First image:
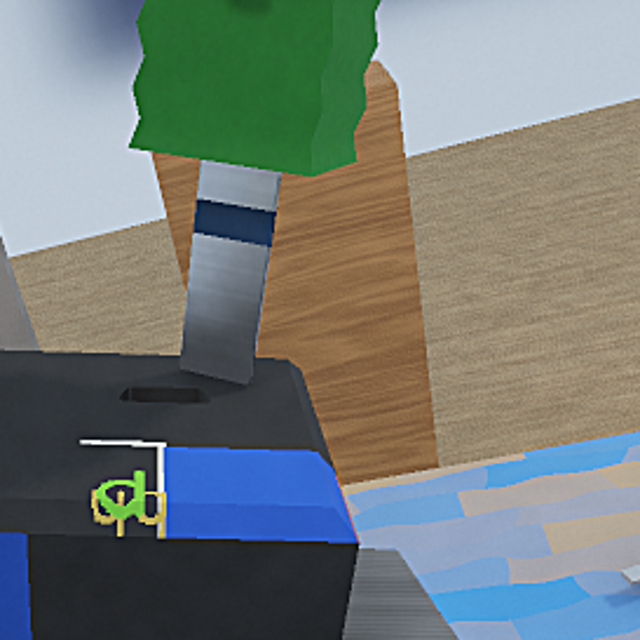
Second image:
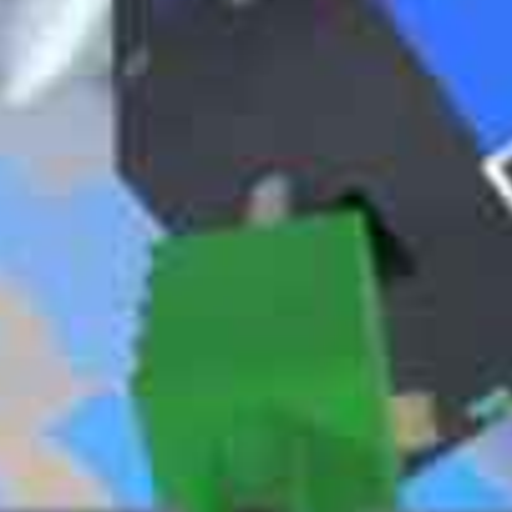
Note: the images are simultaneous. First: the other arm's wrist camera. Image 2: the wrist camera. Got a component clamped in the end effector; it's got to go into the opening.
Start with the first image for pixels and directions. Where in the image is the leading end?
(218,373)
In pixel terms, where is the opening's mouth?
(164,394)
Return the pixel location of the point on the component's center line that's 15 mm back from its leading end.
(243,174)
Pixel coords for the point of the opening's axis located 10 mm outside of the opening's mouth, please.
(170,264)
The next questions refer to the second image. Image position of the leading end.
(276,224)
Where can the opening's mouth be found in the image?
(369,240)
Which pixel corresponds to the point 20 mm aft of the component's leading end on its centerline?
(274,374)
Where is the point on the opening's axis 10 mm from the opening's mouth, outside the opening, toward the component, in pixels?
(390,311)
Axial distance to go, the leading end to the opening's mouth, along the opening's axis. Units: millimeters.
0 mm
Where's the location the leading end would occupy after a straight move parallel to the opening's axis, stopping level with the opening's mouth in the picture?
(275,222)
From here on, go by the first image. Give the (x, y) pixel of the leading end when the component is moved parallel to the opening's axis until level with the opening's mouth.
(218,377)
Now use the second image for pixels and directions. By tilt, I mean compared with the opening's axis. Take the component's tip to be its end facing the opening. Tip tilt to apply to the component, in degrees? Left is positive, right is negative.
+4°
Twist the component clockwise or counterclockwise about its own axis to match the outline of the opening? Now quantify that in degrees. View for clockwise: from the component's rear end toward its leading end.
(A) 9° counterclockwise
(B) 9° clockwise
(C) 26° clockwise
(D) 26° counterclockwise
D
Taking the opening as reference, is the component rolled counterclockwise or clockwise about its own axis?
clockwise
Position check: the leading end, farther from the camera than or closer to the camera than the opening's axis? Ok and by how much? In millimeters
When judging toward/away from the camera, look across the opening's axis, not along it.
3 mm closer
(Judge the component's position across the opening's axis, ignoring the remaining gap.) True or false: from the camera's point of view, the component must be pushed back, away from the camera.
True
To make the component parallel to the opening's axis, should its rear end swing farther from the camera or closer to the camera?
farther
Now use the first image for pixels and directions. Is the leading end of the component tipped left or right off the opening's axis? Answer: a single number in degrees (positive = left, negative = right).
3
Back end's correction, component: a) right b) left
b
